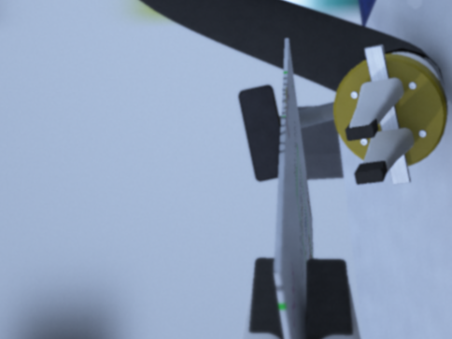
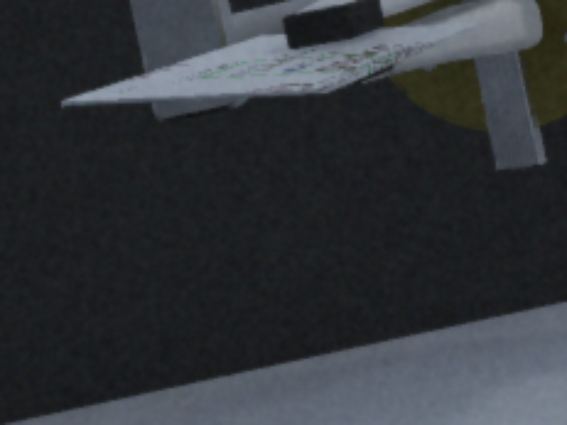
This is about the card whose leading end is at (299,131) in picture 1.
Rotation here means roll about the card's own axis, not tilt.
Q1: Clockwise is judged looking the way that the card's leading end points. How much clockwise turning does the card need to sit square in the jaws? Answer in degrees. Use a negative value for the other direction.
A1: 6

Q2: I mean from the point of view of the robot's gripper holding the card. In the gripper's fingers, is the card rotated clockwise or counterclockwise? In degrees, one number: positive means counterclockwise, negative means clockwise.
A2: 6

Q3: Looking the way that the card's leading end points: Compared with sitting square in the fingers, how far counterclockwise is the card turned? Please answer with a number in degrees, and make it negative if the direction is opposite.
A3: 6

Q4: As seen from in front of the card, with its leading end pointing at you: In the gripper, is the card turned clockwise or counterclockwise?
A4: clockwise
